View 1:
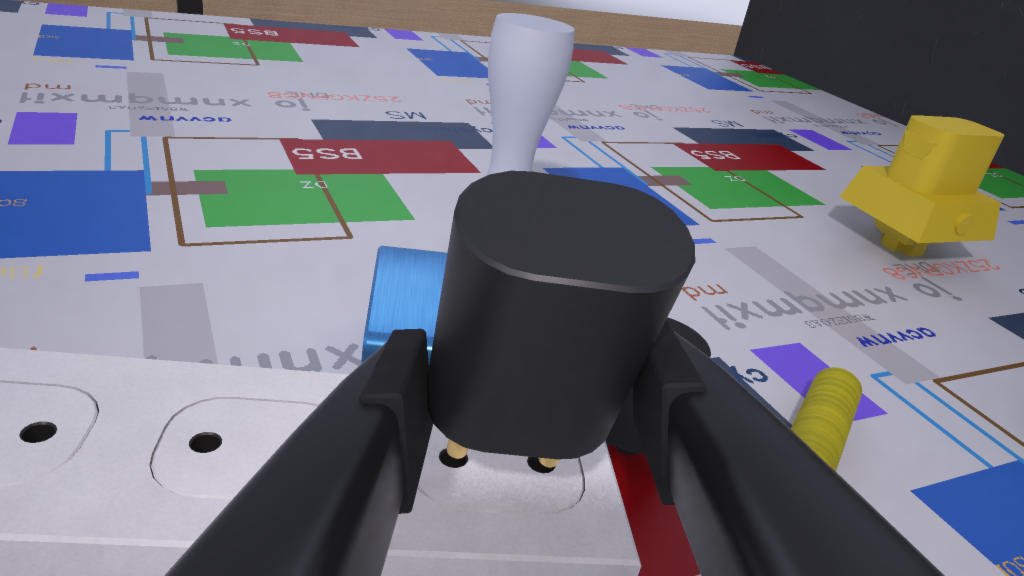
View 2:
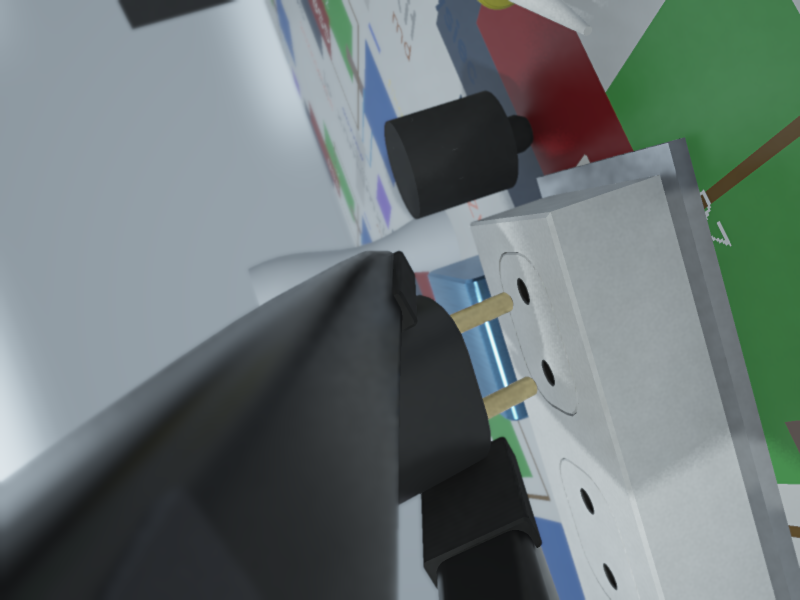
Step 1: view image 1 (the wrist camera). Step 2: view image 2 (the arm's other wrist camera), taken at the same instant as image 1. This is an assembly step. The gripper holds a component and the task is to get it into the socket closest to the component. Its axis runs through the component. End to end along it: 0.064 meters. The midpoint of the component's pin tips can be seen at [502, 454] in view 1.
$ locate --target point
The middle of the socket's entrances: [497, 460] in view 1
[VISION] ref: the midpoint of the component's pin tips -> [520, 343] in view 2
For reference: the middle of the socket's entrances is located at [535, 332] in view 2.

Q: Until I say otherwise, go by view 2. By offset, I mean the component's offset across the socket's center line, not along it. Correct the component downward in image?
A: No

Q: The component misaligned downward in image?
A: Yes

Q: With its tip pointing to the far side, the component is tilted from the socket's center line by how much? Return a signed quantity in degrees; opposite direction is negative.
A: 16.9

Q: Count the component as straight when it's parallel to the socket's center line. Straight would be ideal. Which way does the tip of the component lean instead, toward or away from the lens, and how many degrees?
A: Away from the lens, 16.9°

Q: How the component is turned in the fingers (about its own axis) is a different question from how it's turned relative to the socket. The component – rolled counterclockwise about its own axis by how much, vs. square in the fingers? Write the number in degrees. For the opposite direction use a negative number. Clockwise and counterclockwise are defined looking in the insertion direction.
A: -1.2

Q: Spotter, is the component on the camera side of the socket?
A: Yes

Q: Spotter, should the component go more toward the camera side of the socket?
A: No

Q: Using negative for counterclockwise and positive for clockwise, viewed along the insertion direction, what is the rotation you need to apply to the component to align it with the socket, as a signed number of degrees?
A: -2.5°

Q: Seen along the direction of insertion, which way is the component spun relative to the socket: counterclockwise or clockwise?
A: It's spun clockwise.
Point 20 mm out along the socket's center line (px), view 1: [513, 385]
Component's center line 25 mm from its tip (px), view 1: [525, 384]
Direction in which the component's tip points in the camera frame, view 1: [-0.18, 0.67, 0.72]
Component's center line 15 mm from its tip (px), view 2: [463, 370]
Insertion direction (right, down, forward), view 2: [0.94, -0.33, 0.14]
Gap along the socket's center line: 5.3 mm
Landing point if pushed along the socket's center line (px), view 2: [542, 335]
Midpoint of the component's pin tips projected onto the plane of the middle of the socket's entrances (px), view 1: [499, 473]
